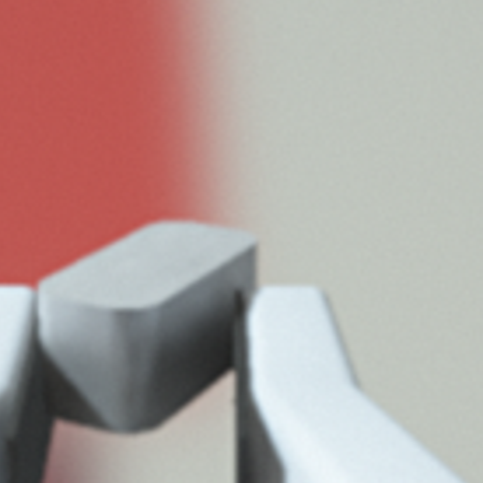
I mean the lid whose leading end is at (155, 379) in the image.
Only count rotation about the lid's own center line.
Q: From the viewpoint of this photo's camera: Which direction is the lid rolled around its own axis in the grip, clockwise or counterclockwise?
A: clockwise
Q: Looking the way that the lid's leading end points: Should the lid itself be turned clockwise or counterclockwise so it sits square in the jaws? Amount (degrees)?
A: counterclockwise, 27.0 degrees
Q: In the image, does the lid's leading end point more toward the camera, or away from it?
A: away
